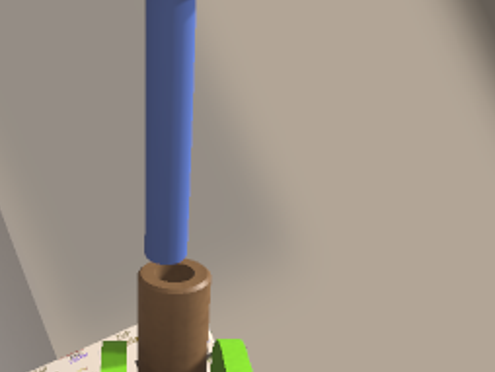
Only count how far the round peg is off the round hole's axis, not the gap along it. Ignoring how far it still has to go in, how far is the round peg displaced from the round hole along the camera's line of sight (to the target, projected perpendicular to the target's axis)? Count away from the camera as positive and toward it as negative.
-5.5 mm

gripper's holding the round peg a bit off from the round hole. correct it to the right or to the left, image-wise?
to the right

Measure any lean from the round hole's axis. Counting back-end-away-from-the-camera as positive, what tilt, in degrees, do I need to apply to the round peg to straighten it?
9 degrees

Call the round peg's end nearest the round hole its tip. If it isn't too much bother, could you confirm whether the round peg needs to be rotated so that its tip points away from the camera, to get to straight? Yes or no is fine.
No
